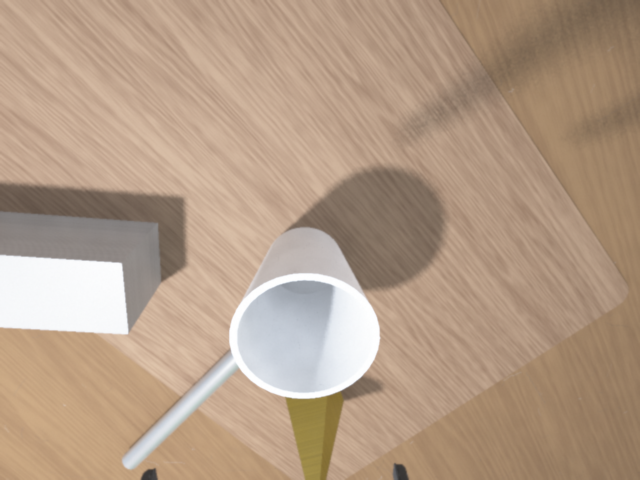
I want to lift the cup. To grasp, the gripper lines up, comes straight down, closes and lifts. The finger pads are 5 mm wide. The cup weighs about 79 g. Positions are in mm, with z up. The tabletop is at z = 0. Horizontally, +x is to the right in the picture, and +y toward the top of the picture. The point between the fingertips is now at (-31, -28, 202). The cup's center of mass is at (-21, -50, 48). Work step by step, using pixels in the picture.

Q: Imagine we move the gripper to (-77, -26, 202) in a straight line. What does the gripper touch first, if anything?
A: Path of the gripper's tip: (276, 471) to (130, 471)
Height above the table: 202 mm to 202 mm
Nothing is in the way.
Answer: Nothing
